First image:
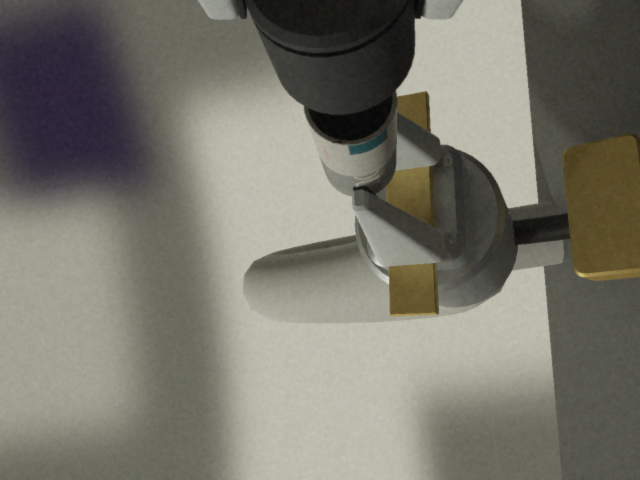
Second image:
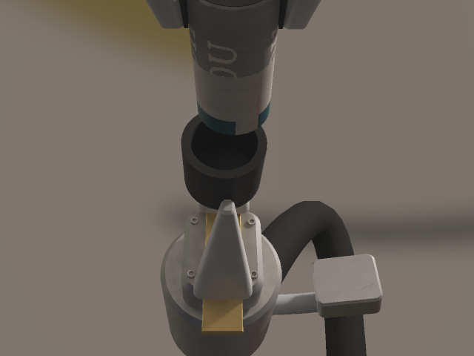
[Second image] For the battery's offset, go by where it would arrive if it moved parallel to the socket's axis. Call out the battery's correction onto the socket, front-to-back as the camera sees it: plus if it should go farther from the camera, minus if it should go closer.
-1 mm
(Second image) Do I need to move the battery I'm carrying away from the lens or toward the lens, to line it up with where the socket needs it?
I need to move it toward the lens.
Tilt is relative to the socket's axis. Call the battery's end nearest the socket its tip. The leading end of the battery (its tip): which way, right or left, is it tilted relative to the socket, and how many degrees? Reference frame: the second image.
Right, 3°
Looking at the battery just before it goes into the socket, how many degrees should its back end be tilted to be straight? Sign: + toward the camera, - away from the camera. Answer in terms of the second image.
+2°
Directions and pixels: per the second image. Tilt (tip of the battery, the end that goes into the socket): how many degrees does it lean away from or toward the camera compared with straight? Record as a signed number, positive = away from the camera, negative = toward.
-2°
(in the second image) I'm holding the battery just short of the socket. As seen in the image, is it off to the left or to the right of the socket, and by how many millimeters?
To the right, 3 mm
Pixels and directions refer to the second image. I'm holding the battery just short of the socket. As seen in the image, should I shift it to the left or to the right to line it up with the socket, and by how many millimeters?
To the left, 3 mm
